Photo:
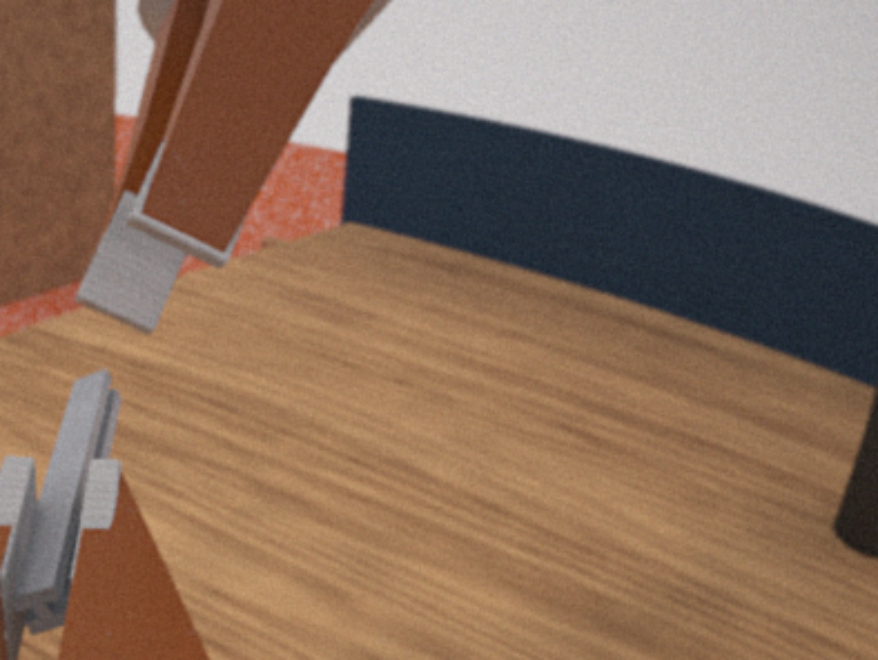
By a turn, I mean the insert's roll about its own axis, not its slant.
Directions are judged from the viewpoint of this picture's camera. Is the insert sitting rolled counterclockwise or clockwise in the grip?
Counterclockwise

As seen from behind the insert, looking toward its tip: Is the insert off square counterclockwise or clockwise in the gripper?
Counterclockwise

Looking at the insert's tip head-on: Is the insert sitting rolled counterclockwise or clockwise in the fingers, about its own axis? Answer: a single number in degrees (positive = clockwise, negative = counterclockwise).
24.7

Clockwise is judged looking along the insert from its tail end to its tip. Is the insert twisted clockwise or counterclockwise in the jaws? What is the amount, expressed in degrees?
Counterclockwise, 24.7°
